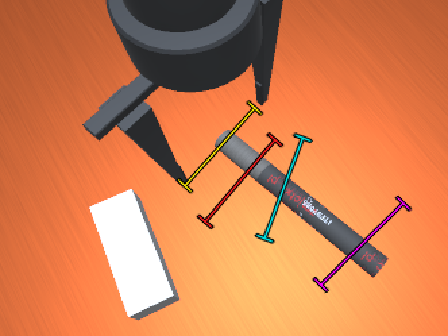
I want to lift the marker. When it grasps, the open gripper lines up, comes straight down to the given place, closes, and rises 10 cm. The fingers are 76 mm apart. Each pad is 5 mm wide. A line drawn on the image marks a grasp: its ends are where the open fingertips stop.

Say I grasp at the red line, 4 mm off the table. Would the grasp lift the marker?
Yes
